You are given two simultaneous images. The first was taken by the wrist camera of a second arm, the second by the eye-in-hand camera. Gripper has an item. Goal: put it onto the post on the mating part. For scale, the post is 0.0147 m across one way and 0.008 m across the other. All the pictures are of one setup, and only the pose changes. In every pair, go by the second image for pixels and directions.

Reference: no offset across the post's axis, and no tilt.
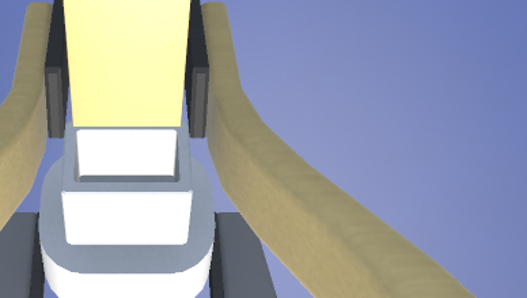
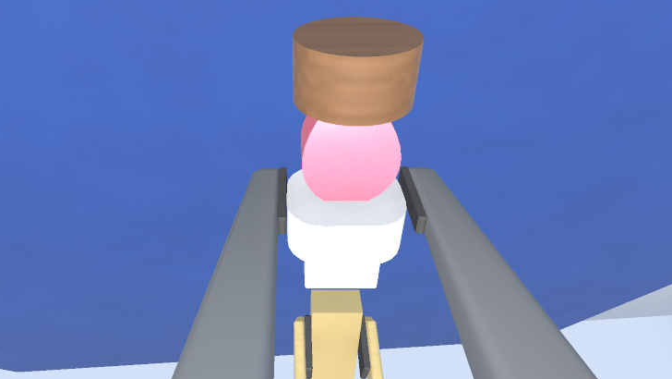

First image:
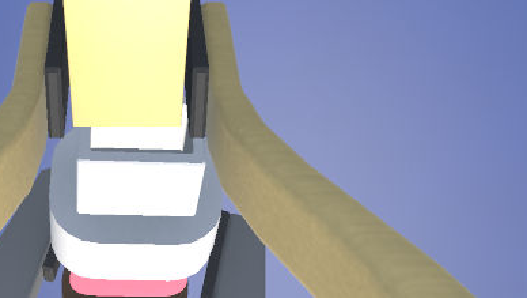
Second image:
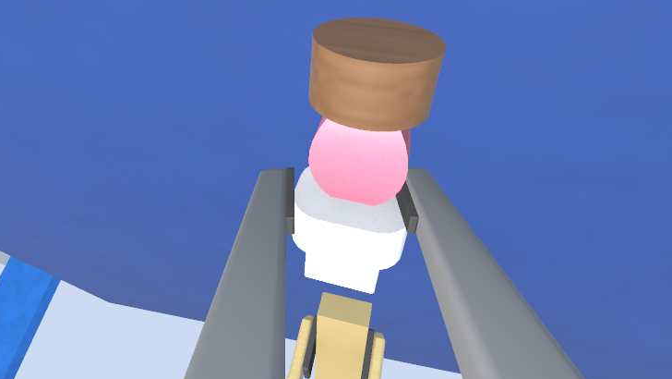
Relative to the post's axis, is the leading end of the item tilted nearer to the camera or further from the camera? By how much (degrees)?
0°
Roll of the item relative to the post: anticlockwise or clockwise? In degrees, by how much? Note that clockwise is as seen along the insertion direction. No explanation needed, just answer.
0°
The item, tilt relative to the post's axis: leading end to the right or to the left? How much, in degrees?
left, 3°

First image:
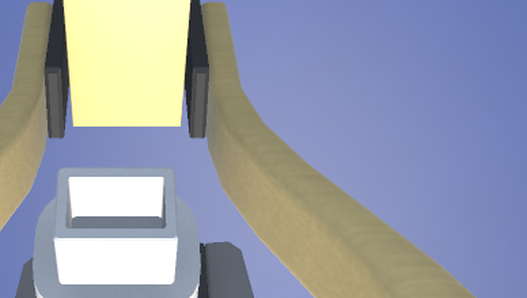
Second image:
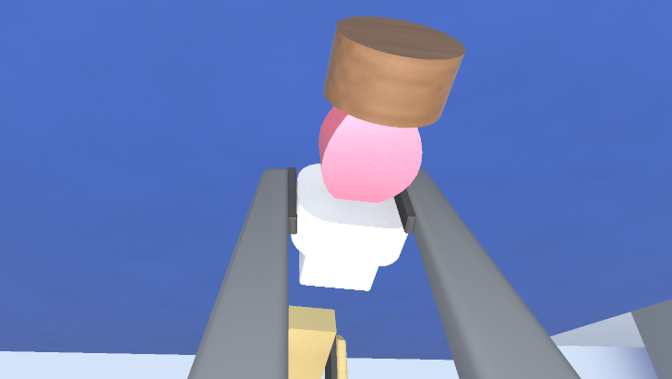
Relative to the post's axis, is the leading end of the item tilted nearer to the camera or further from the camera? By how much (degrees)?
0°
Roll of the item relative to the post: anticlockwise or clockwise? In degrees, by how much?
0°
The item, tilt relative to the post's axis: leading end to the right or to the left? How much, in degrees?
0°
